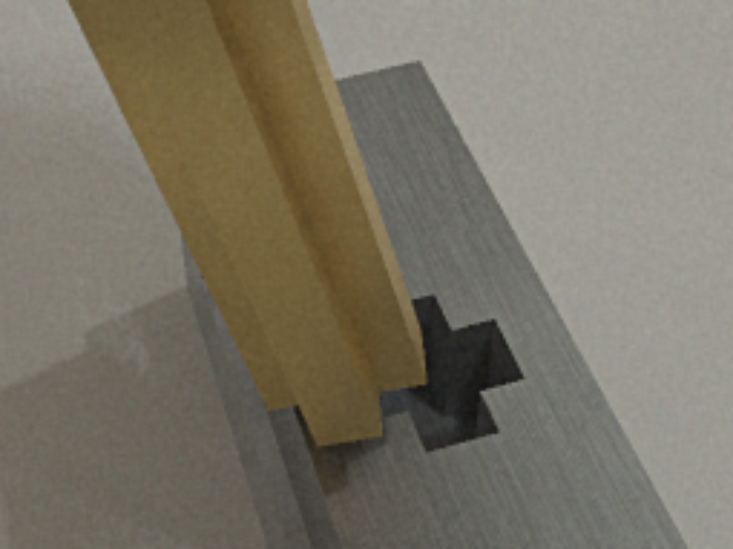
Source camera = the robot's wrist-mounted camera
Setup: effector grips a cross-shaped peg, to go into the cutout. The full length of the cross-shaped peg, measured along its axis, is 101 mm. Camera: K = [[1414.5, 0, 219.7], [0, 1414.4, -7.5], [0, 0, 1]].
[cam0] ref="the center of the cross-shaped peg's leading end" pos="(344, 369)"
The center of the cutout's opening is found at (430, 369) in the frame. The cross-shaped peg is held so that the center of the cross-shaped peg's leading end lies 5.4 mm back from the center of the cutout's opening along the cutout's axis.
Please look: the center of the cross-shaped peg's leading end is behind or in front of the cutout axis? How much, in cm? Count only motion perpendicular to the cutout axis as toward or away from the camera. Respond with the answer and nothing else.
0.48 cm in front
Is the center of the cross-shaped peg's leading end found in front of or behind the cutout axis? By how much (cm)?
0.48 cm in front
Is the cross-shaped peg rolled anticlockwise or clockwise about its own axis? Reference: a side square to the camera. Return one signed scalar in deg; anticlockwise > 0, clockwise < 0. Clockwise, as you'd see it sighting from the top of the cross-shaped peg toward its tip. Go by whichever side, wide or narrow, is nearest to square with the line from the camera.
-15.6
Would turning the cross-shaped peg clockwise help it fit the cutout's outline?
No.
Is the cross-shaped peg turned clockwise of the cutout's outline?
Yes.
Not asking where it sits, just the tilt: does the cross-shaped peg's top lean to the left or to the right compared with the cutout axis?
left
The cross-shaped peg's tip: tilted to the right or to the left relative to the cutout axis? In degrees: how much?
13.6 deg right
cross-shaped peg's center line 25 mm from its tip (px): (303, 270)
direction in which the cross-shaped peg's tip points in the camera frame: [0.29, 0.73, 0.62]
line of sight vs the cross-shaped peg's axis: 36.1 deg
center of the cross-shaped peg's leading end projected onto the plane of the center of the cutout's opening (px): (344, 390)
